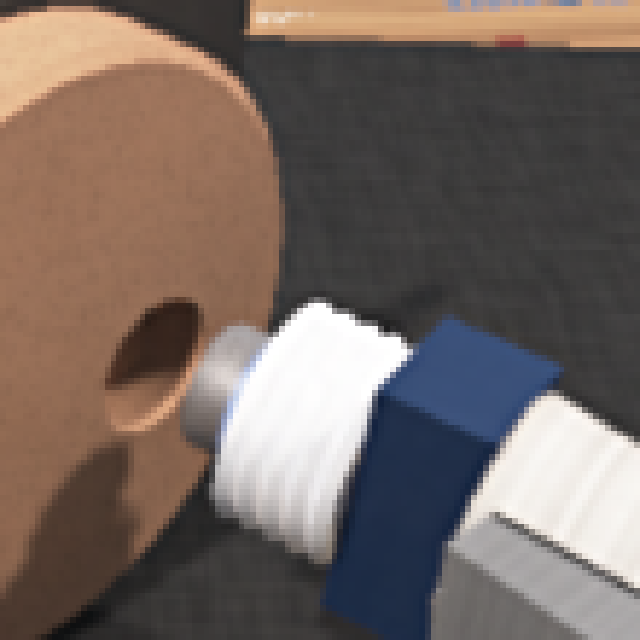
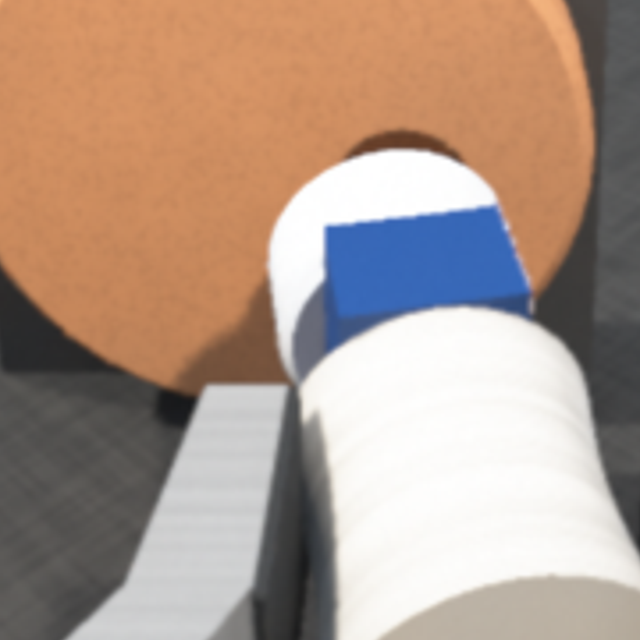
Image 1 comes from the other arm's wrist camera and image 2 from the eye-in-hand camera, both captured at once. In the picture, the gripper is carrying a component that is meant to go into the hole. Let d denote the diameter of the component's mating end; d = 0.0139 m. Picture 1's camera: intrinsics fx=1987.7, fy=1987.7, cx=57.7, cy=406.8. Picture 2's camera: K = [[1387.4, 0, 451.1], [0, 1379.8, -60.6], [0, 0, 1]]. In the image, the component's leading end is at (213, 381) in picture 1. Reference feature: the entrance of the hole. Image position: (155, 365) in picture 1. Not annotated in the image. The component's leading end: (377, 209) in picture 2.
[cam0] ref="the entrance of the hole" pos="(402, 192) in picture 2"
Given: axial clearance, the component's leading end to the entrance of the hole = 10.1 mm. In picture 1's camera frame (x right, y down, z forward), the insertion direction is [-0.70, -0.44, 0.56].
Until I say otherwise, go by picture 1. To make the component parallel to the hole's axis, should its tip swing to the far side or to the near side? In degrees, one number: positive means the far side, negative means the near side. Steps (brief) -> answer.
If it were straight, the component would be seen about 59° from end-on
It's seen about 71° from end-on
Its back end leans 71 - 59 = 12° to the far side, so its tip points to the near side
Answer: 12

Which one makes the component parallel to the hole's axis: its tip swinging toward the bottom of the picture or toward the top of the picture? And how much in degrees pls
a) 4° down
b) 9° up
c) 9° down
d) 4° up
d

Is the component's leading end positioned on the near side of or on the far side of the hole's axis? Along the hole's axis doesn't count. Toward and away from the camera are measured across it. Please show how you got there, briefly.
Picture 1: tip at (213, 381), hole at (155, 365)
Picture 2: tip at (377, 209), hole at (402, 192)
Let g be the gap along the axis, d the offset away from picture 1's camera, and s the offset downward in picture 1
s ≈ -1.6 mm
In picture 1 it looks 6.1 mm out along the axis: 0.84 g + 0.54 d = 6.1
In picture 2 it looks -2.6 mm across the axis (right is positive): 0.8 d - 0.6 s = -2.6
Solving: g = 10.1 mm, d = -4.4 mm
Answer: Near side
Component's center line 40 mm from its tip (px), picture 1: (562, 548)
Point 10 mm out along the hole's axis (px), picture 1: (223, 404)
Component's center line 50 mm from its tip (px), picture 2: (479, 599)
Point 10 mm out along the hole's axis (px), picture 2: (400, 240)
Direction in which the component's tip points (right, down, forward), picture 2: [-0.20, -0.42, 0.89]
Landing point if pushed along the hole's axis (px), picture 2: (382, 161)
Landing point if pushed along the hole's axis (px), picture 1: (143, 341)

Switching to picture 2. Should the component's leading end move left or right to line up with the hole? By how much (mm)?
Right, 2.6 mm
